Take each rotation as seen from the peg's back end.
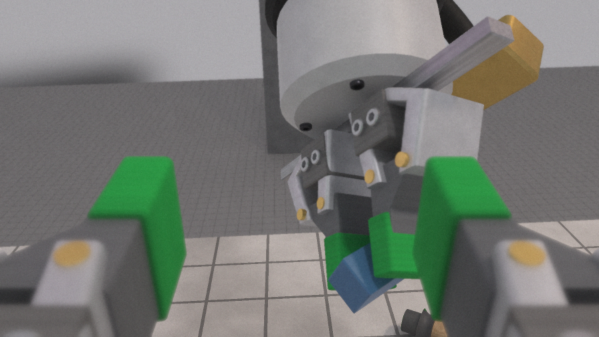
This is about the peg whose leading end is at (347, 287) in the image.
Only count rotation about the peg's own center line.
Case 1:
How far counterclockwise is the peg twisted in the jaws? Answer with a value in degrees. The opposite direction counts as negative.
-21
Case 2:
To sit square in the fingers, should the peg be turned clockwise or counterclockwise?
Counterclockwise
